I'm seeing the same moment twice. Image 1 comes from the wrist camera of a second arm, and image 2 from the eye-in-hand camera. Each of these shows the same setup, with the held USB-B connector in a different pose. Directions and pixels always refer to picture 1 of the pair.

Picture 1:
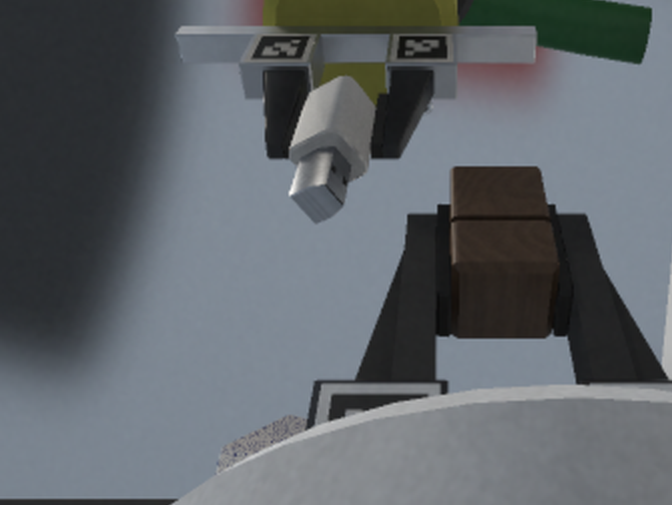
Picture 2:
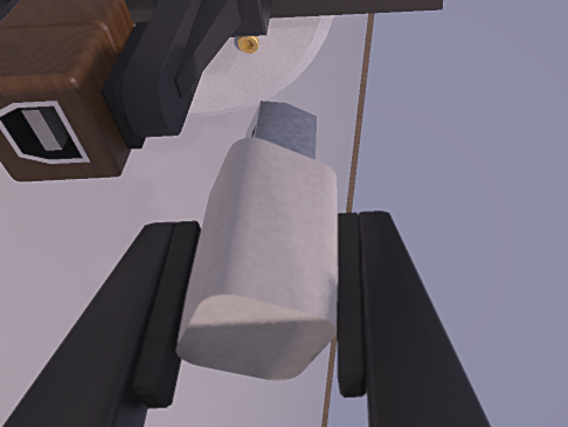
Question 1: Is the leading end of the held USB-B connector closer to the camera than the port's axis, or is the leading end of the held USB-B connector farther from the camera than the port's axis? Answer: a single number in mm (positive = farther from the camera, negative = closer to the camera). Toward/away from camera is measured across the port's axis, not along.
+3
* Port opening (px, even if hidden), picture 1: (493, 201)

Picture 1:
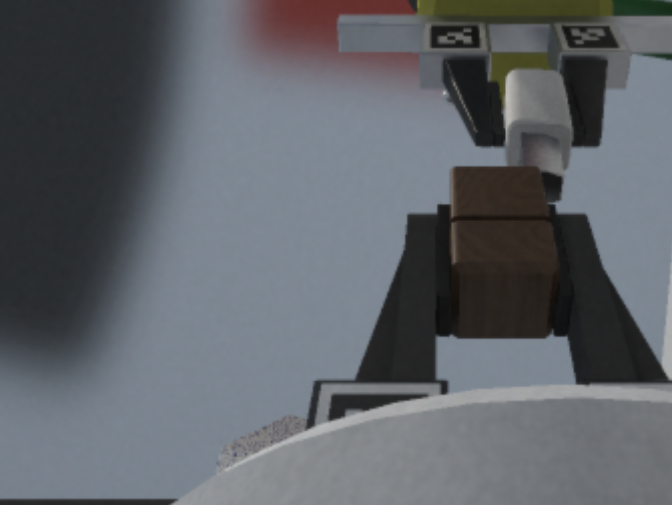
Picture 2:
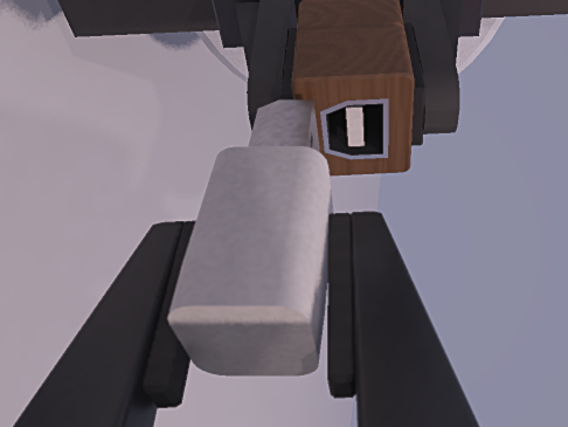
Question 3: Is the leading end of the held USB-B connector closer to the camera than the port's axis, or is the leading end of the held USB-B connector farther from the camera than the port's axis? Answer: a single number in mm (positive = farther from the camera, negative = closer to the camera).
-1
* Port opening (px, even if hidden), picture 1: (493, 201)
